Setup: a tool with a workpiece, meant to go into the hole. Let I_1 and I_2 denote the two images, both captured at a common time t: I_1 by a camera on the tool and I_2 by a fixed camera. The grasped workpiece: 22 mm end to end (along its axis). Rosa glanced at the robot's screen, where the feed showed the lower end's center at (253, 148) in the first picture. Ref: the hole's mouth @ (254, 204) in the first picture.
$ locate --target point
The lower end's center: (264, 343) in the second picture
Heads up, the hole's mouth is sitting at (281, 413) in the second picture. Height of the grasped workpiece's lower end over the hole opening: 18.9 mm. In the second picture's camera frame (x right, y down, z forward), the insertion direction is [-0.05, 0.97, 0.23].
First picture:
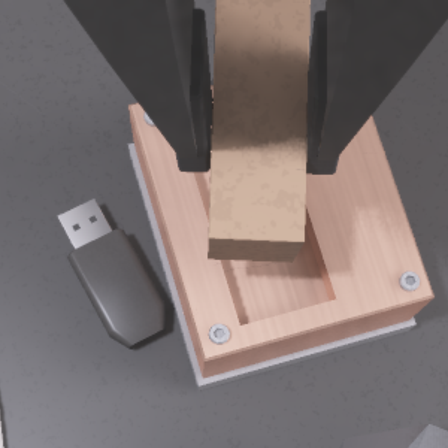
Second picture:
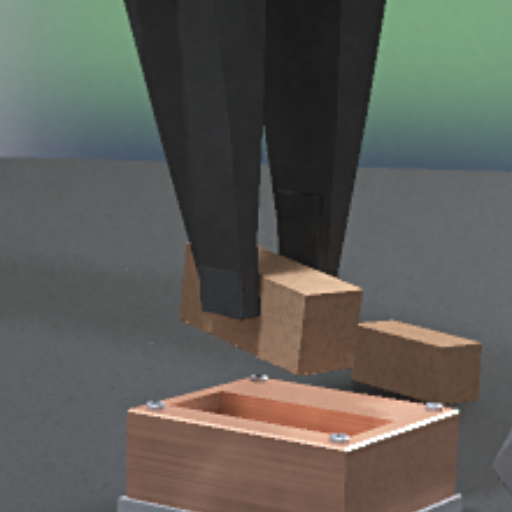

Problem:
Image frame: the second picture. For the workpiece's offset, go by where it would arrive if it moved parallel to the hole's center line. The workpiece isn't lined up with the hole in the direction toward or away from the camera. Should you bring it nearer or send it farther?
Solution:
Nearer

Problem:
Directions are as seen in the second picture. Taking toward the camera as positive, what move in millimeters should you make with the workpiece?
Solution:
4 mm
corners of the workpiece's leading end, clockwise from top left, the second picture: (179, 319), (235, 313), (353, 368), (296, 375)
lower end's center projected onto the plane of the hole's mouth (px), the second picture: (262, 409)

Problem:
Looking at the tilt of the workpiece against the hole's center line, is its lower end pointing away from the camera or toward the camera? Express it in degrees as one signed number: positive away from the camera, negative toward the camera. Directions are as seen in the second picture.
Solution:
5.8

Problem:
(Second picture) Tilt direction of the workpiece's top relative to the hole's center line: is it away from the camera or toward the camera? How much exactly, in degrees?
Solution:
5.8° toward
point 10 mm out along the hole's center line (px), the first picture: (257, 189)
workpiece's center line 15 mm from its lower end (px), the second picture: (270, 291)
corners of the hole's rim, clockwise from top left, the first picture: (175, 112), (268, 90), (336, 299), (240, 325)
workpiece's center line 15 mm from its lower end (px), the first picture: (257, 125)

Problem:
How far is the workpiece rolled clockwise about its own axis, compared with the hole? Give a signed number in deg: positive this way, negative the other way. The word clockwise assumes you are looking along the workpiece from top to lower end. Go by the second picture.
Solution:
17.8

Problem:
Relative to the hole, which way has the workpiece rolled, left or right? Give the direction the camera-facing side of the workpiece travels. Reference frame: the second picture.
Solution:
left
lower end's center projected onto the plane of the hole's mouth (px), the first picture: (247, 181)
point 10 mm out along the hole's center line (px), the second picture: (283, 378)

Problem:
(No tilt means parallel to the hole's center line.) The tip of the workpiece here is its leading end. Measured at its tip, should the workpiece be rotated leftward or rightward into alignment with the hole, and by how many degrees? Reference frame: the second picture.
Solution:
Rightward, 4.2°

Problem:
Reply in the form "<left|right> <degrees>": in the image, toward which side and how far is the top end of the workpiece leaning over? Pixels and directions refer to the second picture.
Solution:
right 4.2
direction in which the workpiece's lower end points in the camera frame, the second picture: [-0.13, 0.94, 0.32]
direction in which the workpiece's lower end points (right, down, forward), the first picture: [-0.07, 0.05, 1.00]
